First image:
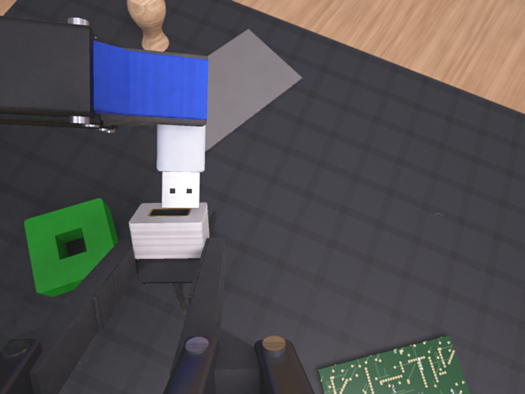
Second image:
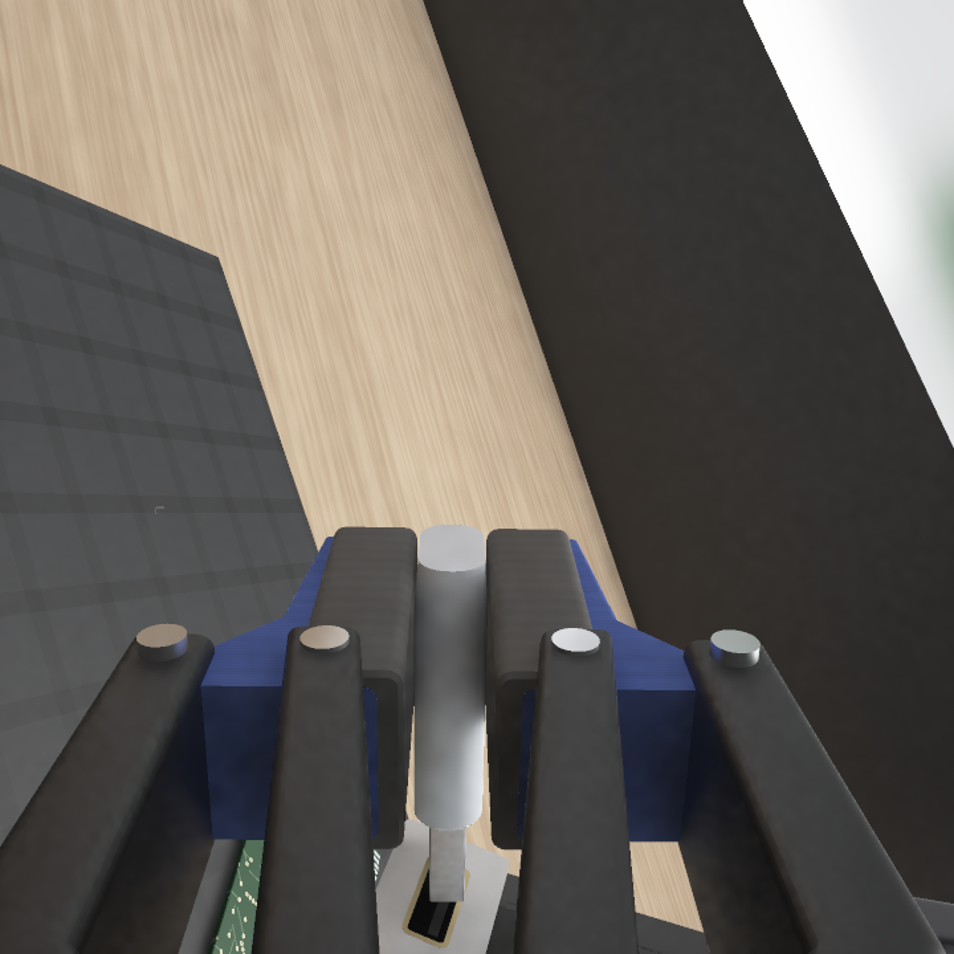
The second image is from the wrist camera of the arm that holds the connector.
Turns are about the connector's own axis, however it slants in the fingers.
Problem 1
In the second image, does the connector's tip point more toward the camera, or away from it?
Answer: away
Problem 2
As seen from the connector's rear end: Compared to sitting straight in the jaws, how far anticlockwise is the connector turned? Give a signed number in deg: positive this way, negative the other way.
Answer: 0
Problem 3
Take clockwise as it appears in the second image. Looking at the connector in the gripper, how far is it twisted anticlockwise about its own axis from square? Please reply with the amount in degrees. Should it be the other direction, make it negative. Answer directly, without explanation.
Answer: 0
